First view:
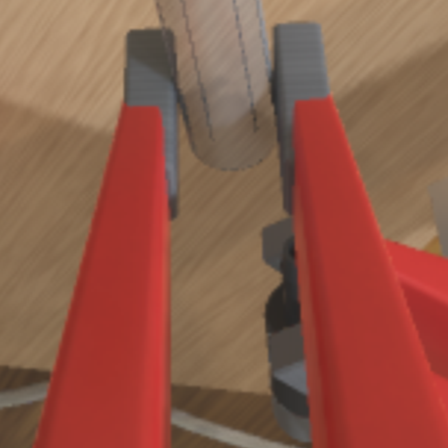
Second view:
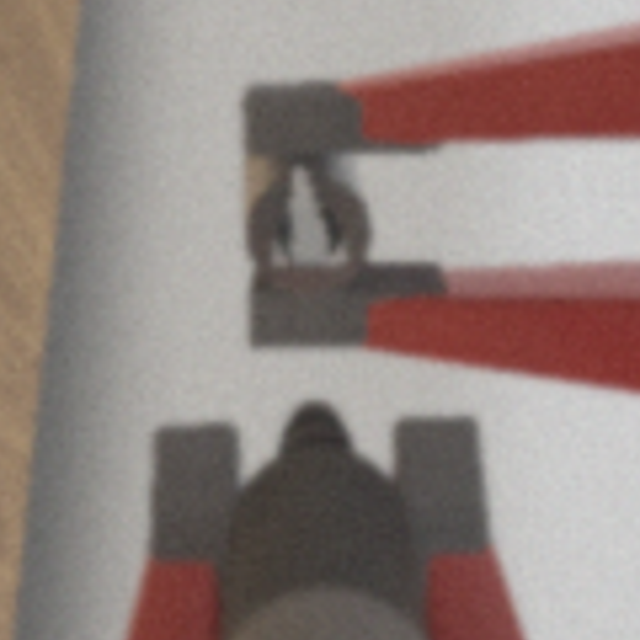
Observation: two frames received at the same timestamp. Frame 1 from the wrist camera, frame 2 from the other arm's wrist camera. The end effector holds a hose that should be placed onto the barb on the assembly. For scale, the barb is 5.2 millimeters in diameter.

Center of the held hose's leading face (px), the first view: x=233, y=130
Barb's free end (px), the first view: x=298, y=249
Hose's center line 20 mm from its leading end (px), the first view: x=211, y=17
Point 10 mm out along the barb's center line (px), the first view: x=295, y=209
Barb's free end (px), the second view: x=315, y=427
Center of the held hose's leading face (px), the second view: x=308, y=235
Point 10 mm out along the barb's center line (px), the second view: x=313, y=382
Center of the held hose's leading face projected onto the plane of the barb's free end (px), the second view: x=313, y=332
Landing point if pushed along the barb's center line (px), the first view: x=247, y=253

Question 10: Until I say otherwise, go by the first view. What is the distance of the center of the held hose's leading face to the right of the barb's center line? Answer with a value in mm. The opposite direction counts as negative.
-7

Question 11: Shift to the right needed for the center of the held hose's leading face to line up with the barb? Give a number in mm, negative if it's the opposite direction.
7

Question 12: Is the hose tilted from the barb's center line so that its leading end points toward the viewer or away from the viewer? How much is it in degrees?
Toward, 2°

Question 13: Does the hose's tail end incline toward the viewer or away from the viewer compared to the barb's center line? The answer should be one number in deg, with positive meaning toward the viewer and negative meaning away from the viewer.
-2

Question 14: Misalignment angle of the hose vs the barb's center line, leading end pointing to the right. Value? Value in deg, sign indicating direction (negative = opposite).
3

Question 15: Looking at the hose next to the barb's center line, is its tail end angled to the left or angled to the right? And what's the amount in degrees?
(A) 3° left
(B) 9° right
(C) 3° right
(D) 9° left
A
